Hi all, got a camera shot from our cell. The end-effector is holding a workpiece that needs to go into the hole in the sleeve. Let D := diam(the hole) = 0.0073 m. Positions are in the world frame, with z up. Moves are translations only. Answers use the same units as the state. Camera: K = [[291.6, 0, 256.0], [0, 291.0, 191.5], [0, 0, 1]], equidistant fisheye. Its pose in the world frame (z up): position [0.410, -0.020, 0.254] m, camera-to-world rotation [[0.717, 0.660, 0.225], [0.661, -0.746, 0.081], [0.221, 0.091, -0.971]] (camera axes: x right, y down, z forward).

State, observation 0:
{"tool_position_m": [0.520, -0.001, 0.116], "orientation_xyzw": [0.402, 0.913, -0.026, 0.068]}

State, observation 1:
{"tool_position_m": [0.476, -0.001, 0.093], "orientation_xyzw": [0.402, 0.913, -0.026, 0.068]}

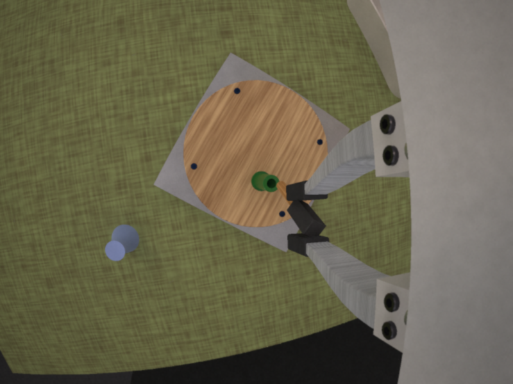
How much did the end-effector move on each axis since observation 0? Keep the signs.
[-0.044, 0.000, -0.023]
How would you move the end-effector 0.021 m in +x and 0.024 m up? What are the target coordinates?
[0.497, -0.001, 0.117]
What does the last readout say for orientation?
[0.402, 0.913, -0.026, 0.068]
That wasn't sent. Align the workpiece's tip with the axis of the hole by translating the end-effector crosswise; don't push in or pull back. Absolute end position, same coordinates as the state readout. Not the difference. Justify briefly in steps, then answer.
Now at [0.476, -0.001, 0.093]
Move by [-0.003, -0.002, 0.000]
x: 0.476 - 0.003 = 0.473
y: -0.001 - 0.002 = -0.003
z: 0.093 + 0.000 = 0.093
Final answer: [0.473, -0.003, 0.093]
